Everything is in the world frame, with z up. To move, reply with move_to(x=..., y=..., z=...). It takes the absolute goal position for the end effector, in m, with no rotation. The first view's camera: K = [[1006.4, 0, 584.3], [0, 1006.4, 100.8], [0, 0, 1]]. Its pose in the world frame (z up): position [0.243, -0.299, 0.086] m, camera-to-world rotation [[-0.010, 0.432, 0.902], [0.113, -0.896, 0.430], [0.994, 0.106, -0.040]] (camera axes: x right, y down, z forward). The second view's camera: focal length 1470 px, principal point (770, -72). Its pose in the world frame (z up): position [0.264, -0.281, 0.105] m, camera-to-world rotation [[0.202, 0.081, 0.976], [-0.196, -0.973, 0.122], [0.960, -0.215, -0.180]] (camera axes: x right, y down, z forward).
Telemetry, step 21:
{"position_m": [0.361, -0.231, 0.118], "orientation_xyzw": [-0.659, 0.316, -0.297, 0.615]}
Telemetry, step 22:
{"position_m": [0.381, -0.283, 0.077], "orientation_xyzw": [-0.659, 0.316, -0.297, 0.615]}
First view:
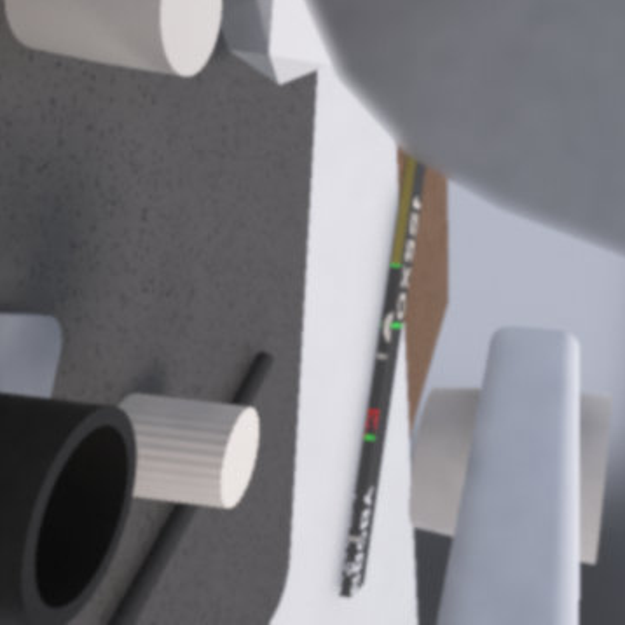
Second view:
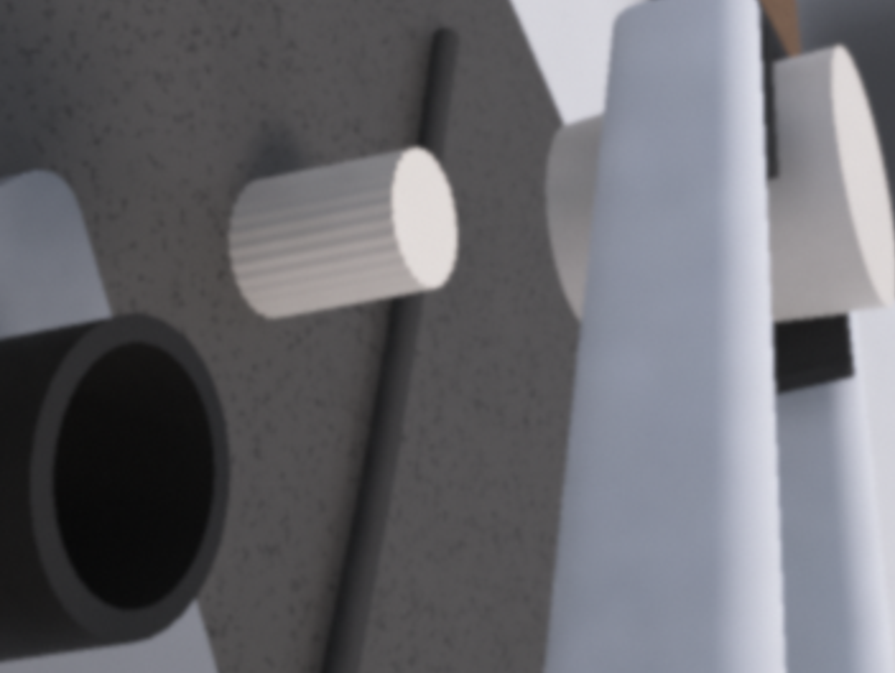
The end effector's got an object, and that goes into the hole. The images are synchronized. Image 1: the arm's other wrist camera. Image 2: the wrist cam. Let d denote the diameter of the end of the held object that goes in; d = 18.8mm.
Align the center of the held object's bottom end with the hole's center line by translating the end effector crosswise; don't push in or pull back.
move_to(x=0.373, y=-0.294, z=0.077)
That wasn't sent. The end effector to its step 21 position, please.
move_to(x=0.361, y=-0.231, z=0.118)
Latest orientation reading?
[-0.659, 0.316, -0.297, 0.615]
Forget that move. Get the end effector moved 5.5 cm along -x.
move_to(x=0.326, y=-0.283, z=0.077)
